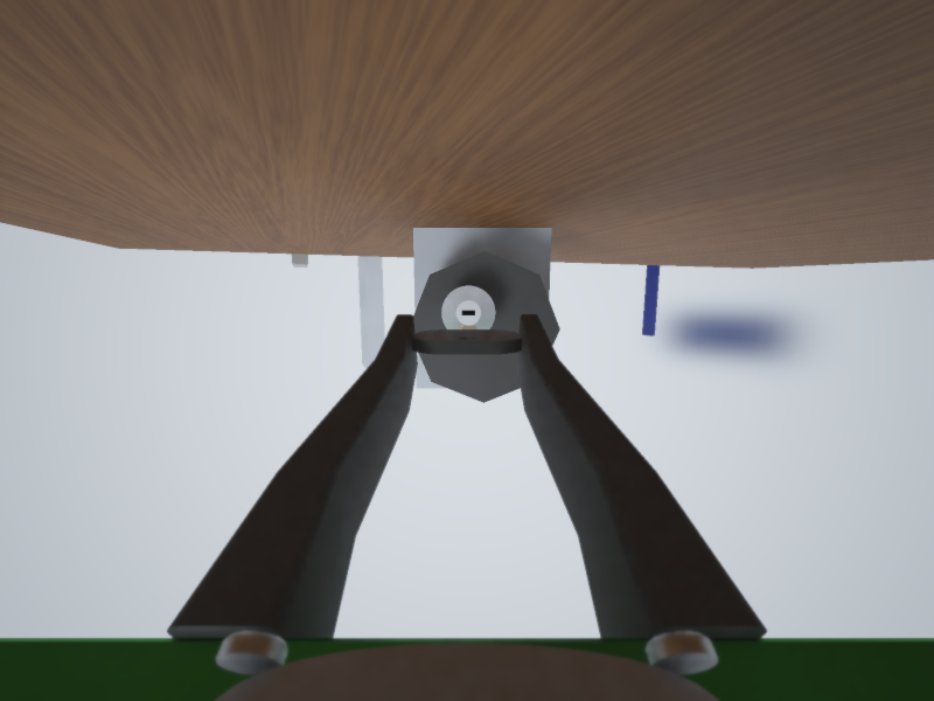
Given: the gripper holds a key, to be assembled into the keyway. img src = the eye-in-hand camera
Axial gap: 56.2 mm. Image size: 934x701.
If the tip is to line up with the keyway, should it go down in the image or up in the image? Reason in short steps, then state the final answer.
Tip at (466, 328), keyway at (468, 312)
Gap along the axis ≈ 56.2 mm
Pushed straight in, it lands at (467, 317)
Its miss has a component of 4.2 px down in the image
Scale that way ≈ 2.04 px/mm
Offset = 4.2 / 2.04 = 2.1 mm
=> up
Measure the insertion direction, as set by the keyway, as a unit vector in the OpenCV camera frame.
[0.00, -0.15, 0.99]
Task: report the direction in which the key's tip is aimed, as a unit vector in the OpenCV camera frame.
[0.00, -0.15, 0.99]
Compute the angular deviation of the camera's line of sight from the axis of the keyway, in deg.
3
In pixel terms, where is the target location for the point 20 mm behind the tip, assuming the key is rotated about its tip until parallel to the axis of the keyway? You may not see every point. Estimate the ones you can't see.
(466, 335)
